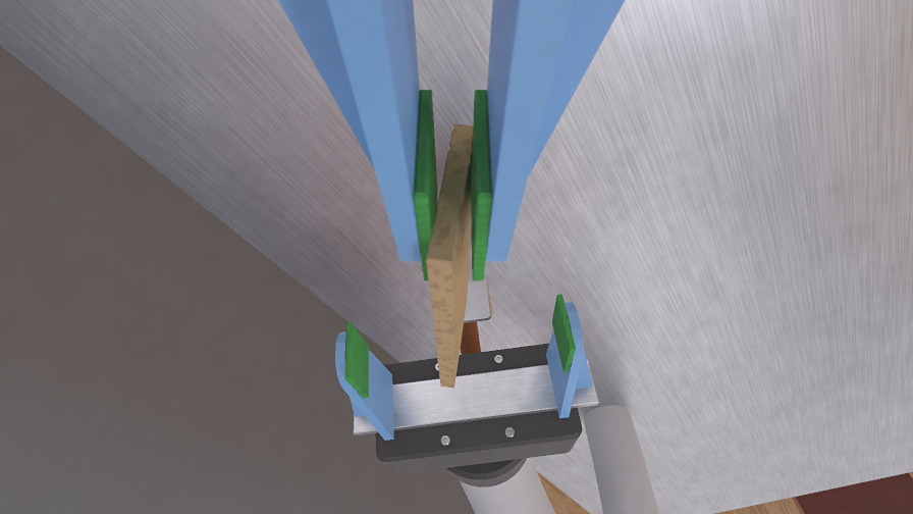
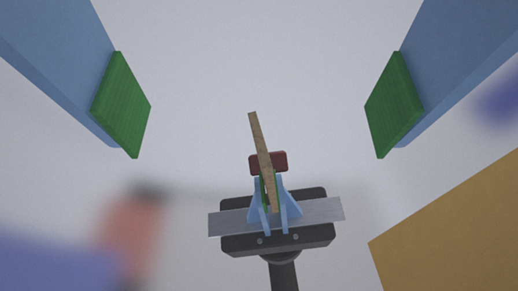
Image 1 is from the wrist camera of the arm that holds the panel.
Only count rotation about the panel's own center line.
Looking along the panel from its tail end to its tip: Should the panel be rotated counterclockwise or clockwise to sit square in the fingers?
counterclockwise
